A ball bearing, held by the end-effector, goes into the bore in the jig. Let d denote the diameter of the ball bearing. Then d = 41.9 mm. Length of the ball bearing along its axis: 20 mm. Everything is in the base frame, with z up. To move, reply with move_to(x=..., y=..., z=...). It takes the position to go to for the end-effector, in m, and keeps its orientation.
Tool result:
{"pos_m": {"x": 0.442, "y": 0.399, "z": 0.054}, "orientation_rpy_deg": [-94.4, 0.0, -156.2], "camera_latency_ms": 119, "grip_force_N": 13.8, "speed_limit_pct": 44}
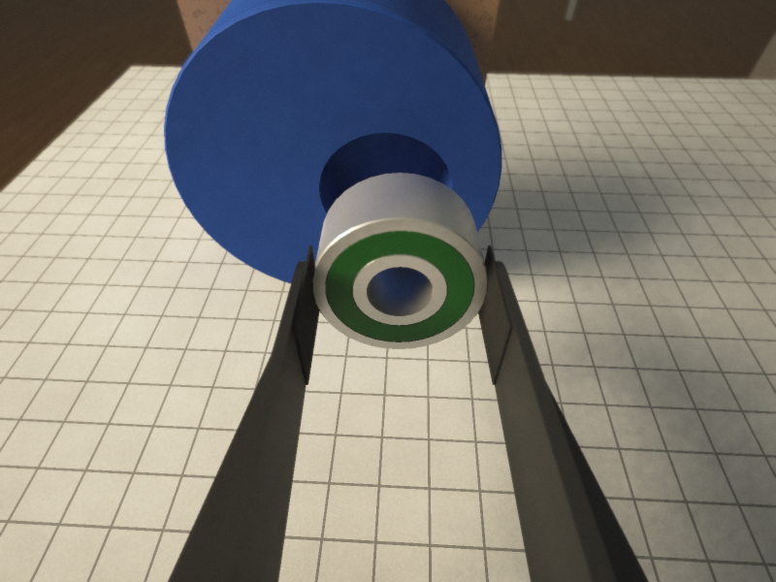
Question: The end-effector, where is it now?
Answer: {"x": 0.442, "y": 0.399, "z": 0.054}

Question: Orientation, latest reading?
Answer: [-94.4, 0.0, -156.2]
